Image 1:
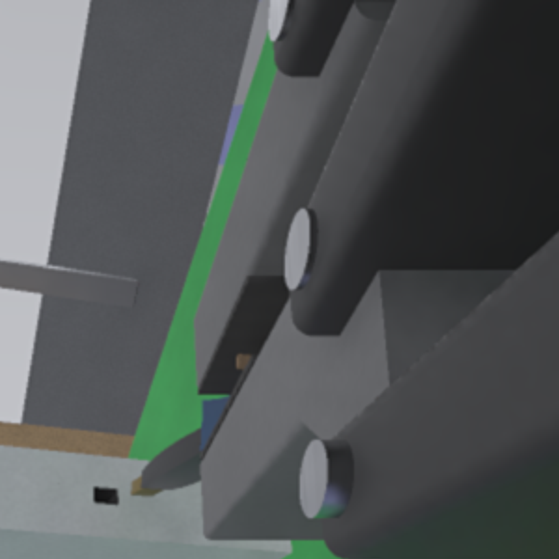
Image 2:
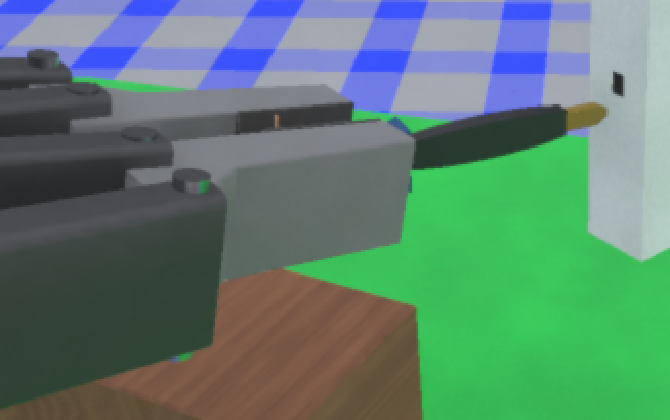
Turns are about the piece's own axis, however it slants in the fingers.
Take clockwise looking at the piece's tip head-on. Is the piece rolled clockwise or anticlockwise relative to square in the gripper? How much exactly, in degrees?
0°
